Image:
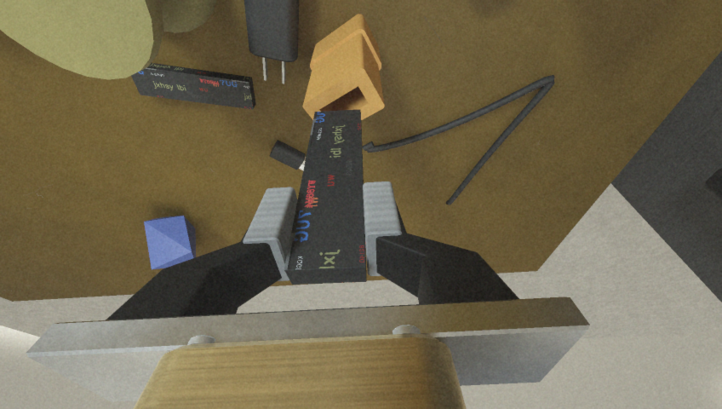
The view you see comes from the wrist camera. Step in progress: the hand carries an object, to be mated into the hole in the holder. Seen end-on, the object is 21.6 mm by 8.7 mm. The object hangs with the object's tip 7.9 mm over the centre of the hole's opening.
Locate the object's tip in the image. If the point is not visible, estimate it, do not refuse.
[338, 118]
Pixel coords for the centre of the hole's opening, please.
[343, 106]
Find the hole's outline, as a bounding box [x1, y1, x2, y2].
[319, 86, 368, 124]
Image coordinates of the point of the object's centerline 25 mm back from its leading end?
[336, 150]
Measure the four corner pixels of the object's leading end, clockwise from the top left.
[314, 111], [360, 109], [361, 125], [317, 127]
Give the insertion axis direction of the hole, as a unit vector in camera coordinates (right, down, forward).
[-0.02, -0.74, 0.67]
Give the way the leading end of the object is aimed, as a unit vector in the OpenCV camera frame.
[-0.02, -0.74, 0.67]
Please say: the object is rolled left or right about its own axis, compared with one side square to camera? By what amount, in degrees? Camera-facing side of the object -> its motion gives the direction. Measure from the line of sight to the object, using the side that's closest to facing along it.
Left, 10°
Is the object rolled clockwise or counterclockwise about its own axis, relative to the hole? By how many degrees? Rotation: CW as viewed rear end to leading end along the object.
Clockwise, 28°
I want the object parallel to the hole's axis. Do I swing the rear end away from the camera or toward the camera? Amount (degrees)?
0°
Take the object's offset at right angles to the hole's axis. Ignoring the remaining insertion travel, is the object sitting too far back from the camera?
Yes.
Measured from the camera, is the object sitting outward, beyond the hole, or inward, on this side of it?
Outward
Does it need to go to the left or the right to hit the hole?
right
